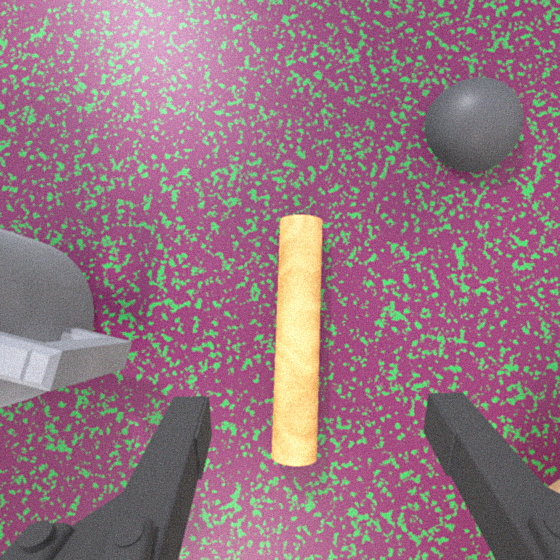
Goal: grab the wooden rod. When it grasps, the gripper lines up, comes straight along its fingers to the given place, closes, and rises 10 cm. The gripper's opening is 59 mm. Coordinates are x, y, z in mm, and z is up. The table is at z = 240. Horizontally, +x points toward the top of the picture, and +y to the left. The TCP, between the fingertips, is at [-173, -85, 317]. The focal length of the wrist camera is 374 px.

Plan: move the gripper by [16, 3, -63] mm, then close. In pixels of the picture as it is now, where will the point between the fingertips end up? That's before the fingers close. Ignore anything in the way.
[297, 341]

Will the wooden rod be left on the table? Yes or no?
No

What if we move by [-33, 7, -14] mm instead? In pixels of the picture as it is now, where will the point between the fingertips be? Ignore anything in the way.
[293, 514]

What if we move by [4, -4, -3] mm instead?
[331, 397]

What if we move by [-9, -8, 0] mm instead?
[346, 450]

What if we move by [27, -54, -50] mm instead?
[435, 318]

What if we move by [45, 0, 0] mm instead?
[316, 253]

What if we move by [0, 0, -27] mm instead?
[310, 395]

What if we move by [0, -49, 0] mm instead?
[496, 414]
